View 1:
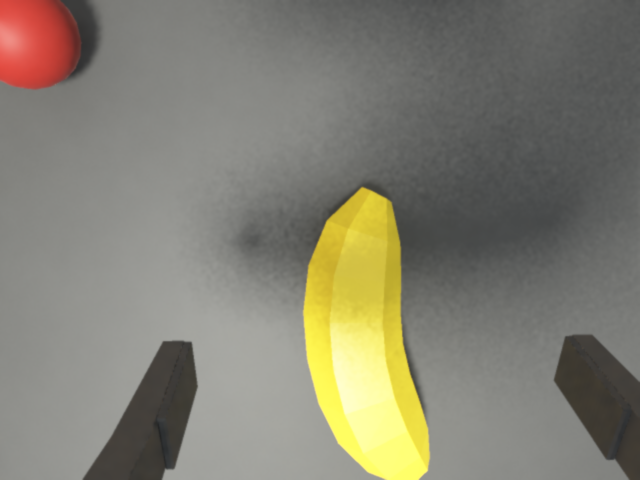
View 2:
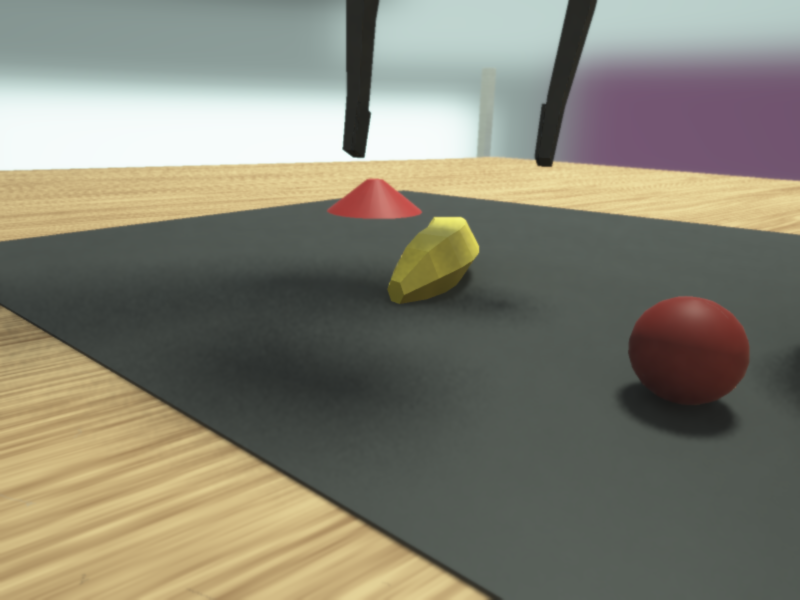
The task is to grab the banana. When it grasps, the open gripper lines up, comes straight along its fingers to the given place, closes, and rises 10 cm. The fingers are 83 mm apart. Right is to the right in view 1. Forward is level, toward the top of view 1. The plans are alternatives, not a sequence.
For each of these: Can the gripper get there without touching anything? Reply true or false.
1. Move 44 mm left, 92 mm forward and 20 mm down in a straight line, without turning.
true
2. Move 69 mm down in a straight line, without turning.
false
